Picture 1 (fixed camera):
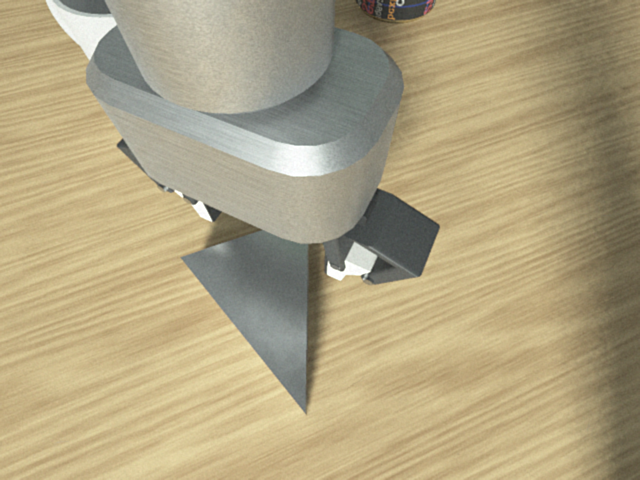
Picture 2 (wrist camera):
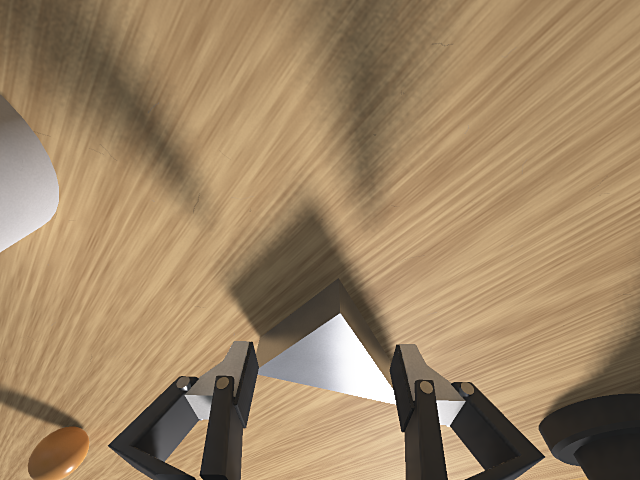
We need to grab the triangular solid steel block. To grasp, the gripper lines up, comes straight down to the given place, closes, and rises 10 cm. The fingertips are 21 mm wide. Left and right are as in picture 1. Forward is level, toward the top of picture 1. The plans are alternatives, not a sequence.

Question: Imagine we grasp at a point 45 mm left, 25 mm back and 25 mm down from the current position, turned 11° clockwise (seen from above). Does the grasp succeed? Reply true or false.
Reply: false

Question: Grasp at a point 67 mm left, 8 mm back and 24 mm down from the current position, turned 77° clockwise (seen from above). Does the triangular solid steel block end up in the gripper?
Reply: No.

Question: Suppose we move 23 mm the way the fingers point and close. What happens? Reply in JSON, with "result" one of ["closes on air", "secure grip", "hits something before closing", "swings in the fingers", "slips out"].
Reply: {"result": "slips out"}

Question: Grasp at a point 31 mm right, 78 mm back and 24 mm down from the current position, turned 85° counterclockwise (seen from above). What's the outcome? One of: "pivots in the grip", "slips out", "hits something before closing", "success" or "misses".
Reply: slips out

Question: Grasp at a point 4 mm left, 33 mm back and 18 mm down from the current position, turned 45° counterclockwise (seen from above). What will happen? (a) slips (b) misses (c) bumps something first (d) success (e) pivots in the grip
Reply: d
